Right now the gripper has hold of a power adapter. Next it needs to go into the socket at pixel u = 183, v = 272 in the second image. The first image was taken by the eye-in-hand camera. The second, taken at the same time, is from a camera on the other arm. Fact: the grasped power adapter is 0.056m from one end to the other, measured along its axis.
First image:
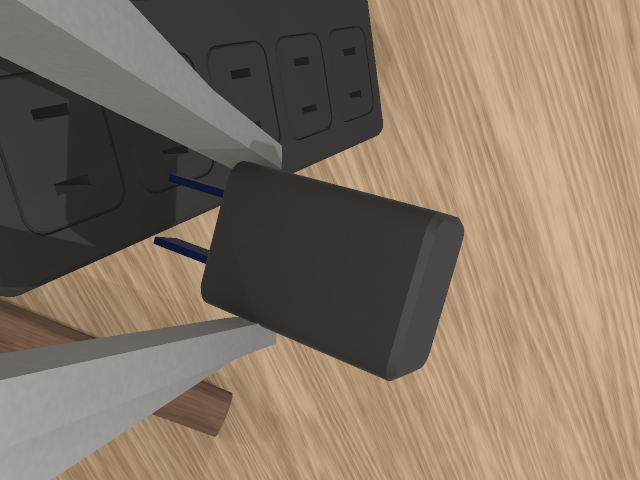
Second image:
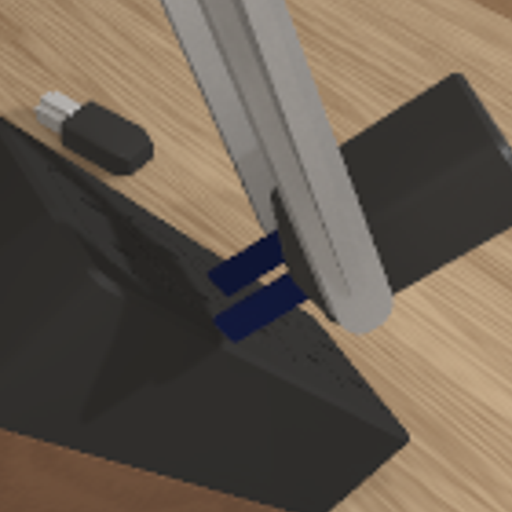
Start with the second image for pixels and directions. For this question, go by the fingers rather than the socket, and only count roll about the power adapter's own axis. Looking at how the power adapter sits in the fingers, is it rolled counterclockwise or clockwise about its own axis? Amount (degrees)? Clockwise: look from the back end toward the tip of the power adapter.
counterclockwise, 1°

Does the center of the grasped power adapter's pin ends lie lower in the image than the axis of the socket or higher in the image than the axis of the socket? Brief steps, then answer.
Tip at (219, 308), socket at (183, 272)
Gap along the axis ≈ 3.4 mm
Pushed straight in, it lands at (205, 320)
Its miss has a component of 49.6 px toward the bottom of the picture
Scale that way ≈ 5.35 px/mm
Offset = 49.6 / 5.35 = 9.3 mm
So: lower

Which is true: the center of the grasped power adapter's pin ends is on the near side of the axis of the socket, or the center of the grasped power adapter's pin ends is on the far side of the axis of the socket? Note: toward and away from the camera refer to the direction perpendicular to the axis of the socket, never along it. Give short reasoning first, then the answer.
The second image: tip at (219, 308), socket at (183, 272)
The first image: tip at (171, 210), socket at (168, 121)
Let g be the gap along the axis, d the offset away from the second image's camera, and s the offset downward in the second image
s ≈ 9.3 mm
In the second image it looks 0.1 mm out along the axis: 0.98 g + 0.2 d = 0.1
In the first image it looks 17.3 mm across the axis (down is positive): -0.65 d + 0.76 s = 17.3
Solving: g = 3.3 mm, d = -15.7 mm
So: near side

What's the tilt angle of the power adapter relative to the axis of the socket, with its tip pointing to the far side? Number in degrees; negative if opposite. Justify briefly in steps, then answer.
If it were straight, the power adapter would be seen about 79° from end-on
It's seen about 71° from end-on
Its back end leans 79 - 71 = 8° to the near side, so its tip points to the far side
So: +8

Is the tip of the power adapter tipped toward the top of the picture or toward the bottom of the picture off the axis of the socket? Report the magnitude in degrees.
up, 11°

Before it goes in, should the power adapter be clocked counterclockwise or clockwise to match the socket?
counterclockwise

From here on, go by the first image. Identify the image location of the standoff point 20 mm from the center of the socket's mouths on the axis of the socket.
(241, 113)

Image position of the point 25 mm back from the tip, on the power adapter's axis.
(270, 243)

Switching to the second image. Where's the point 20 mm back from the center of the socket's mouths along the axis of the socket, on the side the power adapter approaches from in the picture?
(257, 201)

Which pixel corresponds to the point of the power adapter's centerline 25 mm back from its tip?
(337, 235)

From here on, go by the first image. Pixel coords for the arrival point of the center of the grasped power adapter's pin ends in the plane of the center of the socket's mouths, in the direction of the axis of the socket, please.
(160, 209)

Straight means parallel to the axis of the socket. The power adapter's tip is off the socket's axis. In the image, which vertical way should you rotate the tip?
Down
